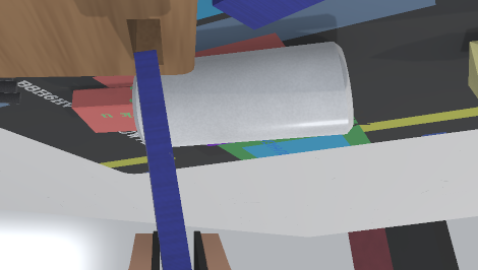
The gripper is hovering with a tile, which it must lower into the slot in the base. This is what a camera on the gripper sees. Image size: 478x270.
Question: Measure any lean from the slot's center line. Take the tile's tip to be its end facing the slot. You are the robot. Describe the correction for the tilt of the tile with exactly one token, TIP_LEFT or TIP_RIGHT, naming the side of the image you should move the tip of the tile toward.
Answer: TIP_RIGHT
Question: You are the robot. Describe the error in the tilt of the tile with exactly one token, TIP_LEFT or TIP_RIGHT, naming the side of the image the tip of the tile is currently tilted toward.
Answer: TIP_LEFT
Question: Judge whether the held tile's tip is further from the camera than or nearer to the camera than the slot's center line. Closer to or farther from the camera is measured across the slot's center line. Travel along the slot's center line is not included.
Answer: Further
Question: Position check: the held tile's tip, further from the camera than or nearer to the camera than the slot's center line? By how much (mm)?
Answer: Further, 1.0 mm
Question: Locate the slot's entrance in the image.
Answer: [146, 44]
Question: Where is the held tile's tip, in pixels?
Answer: [146, 71]
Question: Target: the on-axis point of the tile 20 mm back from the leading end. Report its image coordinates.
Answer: [159, 158]
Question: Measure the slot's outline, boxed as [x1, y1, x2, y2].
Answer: [126, 18, 163, 65]
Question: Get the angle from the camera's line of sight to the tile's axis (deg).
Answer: 65°
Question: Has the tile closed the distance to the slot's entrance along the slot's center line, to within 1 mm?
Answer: No
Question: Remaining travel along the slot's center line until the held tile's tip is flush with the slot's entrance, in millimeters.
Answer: 6.4 mm
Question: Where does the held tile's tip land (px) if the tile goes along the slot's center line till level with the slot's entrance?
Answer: [146, 46]
